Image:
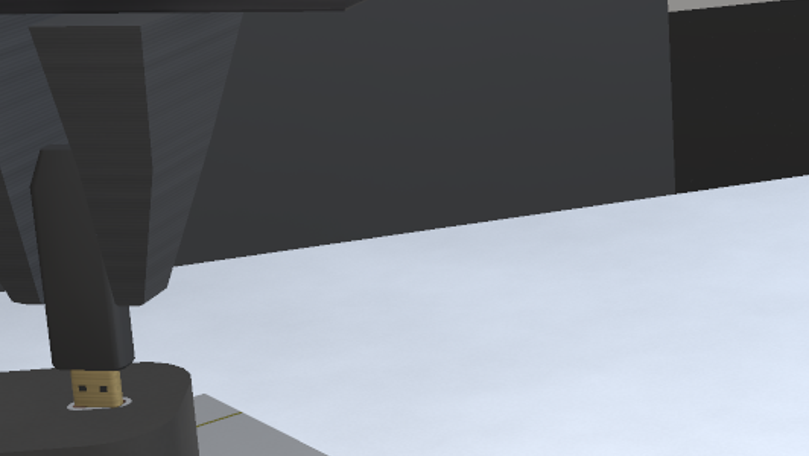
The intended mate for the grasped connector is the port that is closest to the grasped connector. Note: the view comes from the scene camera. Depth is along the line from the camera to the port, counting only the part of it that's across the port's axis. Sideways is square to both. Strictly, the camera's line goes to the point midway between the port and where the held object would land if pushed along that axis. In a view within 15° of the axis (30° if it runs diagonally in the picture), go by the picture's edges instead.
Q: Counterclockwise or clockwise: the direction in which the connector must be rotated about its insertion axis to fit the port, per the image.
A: counterclockwise
